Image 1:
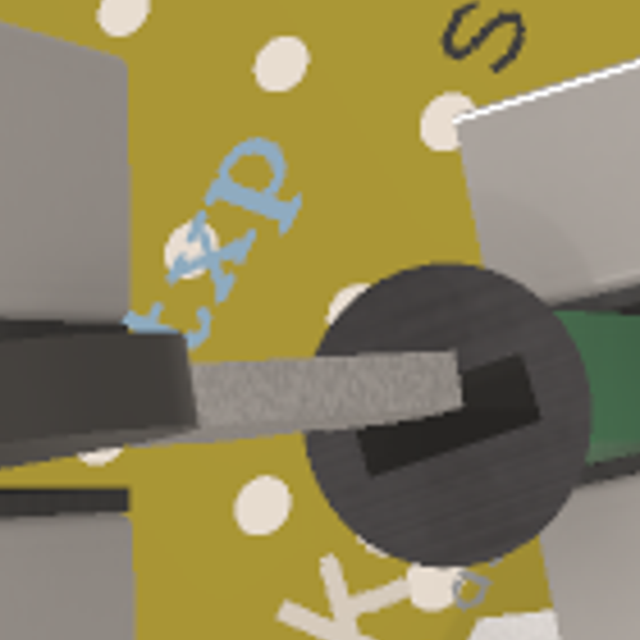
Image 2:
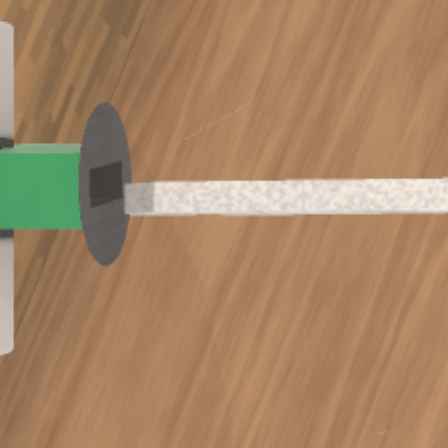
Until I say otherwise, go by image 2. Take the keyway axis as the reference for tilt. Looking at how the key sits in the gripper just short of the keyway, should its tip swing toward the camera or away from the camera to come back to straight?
Its tip should swing 7° away from the camera.
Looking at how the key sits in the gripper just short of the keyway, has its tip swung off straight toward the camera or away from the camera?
Its tip has swung 7° toward the camera.
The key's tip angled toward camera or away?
toward
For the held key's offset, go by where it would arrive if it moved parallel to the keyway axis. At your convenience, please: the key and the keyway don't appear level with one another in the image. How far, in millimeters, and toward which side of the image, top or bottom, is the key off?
Toward the bottom, 1.3 mm
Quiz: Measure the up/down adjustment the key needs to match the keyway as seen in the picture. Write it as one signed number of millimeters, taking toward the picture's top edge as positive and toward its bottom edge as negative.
+1.3 mm
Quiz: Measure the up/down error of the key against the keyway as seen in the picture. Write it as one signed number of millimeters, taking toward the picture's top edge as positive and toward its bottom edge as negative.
-1.3 mm
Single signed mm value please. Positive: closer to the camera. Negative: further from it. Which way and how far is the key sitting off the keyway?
-0.8
